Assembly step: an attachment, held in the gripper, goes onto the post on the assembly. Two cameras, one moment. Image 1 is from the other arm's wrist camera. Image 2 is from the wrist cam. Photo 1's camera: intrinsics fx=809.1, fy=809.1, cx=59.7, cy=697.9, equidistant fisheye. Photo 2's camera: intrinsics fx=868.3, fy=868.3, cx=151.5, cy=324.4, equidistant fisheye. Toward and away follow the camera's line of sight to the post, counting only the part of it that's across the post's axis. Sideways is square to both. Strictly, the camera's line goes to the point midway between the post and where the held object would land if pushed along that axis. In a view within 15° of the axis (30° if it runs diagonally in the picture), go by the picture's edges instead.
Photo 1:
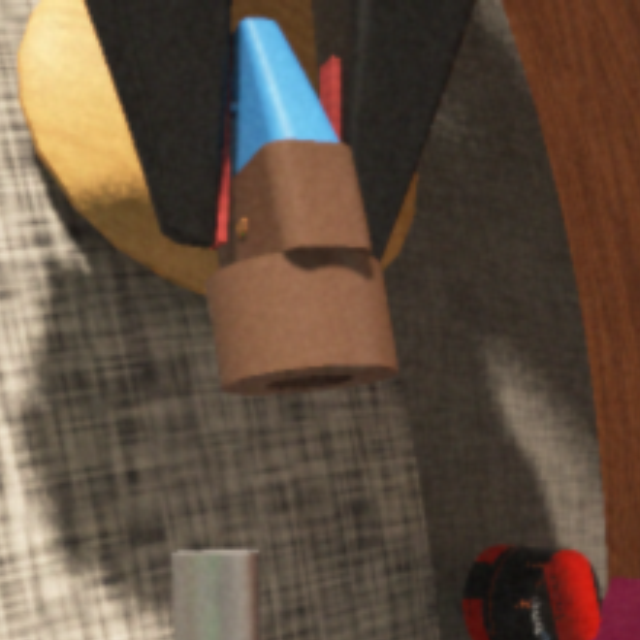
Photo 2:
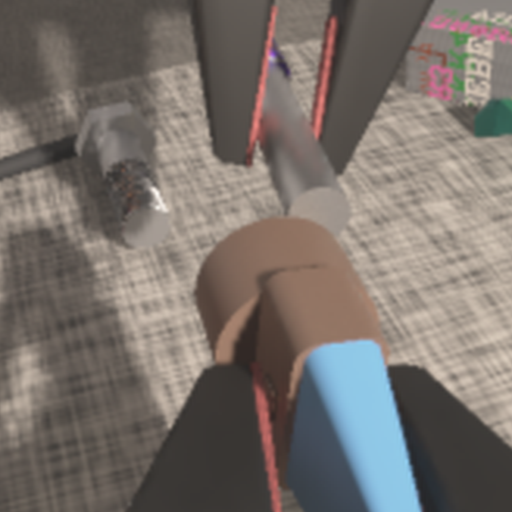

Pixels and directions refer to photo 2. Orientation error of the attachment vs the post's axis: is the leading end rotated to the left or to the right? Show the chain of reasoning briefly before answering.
Leading end at (271, 281)
30 mm back along its center line: (334, 429)
If it were straight, that would be at (314, 429)
The difference has a component of 18.9 px to the right
At about 8.2 px/mm, that's 18.9 / 8.2 = 2.3 mm
Its back end leans asin(2.3 / 30) = 4° that way, so its leading end points to the left
=> Left
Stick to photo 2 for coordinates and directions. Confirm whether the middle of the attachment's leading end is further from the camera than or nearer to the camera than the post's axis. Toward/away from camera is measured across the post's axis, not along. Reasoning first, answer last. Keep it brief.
Photo 2: leading end at (271, 281), post at (319, 215)
Photo 1: leading end at (309, 382), post at (215, 552)
Let g be the gap along the axis, d the offset away from photo 2's camera, and s the offset to the right in photo 2
s ≈ -10.8 mm
In photo 2 it looks 6.1 mm out along the axis: 0.58 g + 0.81 d + 0.05 s = 6.1
In photo 1 it looks 22.1 mm out along the axis: 1.0 g + 0.04 d - 0.03 s = 22.1
Solving: g = 22.1 mm, d = -7.6 mm
=> Nearer
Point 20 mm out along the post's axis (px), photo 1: (209, 397)
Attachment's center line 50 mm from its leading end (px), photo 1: (245, 48)
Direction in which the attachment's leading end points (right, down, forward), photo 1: [0.13, 0.97, 0.22]
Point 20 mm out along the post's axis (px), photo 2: (348, 285)
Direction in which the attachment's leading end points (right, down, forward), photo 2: [-0.16, -0.63, 0.76]
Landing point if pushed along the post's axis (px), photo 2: (247, 203)
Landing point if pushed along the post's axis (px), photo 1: (315, 551)
